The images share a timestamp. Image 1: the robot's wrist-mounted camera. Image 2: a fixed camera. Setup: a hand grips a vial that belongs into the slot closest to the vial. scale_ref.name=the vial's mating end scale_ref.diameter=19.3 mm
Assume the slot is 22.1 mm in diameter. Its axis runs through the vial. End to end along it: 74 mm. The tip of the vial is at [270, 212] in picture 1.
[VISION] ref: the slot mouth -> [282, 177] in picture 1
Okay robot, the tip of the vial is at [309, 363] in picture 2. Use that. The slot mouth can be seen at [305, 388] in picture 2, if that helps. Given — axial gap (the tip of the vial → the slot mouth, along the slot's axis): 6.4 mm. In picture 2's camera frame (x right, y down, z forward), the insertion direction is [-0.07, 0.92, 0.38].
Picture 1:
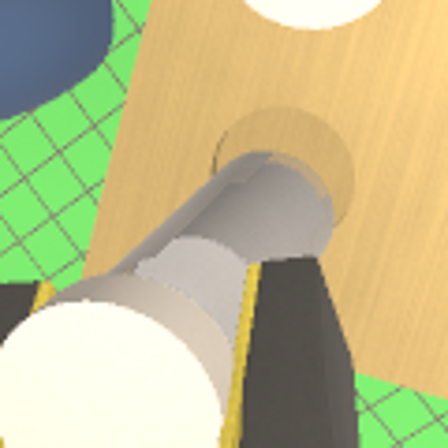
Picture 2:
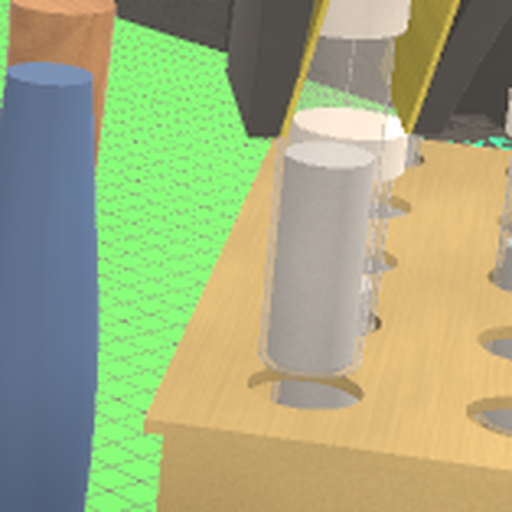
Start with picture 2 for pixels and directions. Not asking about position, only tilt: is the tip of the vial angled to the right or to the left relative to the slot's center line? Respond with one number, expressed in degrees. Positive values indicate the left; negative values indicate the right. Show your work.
Tip at [309, 363]
50 mm back along its center line: [334, 105]
If it were straight, that would be at [339, 105]
The difference has a component of 4.7 px to the left
At about 5.57 px/mm, that's 4.7 / 5.57 = 0.8 mm
Its rear end leans asin(0.8 / 50) = 1° that way, so its tip points to the right
Answer: -1
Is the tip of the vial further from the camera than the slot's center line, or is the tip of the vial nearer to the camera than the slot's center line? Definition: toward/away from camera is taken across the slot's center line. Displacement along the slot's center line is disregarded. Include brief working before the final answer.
Picture 2: tip at [309, 363], slot at [305, 388]
Picture 1: tip at [270, 212], slot at [282, 177]
Let g be the gap along the axis, d the offset away from picture 2's camera, and s the offset to the right in picture 2
s ≈ 0.2 mm
In picture 2 it looks 4.7 mm out along the axis: 0.94 g + 0.35 d = 4.7
In picture 1 it looks 5.1 mm out along the axis: 0.31 g - 0.86 d - 0.41 s = 5.1
Solving: g = 6.4 mm, d = -3.7 mm
Answer: Nearer
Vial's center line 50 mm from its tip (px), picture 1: [173, 330]
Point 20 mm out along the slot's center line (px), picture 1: [255, 212]
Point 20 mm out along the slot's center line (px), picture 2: [316, 288]
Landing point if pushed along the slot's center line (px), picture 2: [305, 395]
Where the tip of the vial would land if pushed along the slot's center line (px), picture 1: [279, 201]
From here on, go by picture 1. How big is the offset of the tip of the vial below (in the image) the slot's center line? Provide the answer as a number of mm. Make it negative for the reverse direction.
3.7
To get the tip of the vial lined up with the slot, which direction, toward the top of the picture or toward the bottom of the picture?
Up
